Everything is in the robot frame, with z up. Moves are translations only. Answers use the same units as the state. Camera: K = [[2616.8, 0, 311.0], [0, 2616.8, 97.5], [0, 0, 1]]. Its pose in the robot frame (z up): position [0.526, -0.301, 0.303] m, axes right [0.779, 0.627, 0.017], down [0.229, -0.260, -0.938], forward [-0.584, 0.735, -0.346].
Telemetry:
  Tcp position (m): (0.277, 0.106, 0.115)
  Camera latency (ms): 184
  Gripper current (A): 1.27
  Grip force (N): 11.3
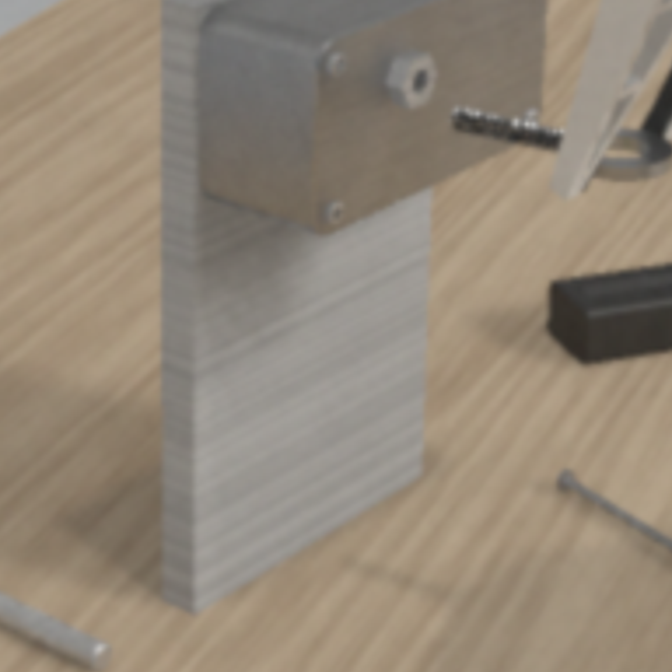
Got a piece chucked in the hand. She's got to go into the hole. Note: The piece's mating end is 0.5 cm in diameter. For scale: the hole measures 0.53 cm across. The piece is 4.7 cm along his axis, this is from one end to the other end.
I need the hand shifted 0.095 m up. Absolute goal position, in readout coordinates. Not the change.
(0.277, 0.106, 0.210)
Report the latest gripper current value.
1.27 A
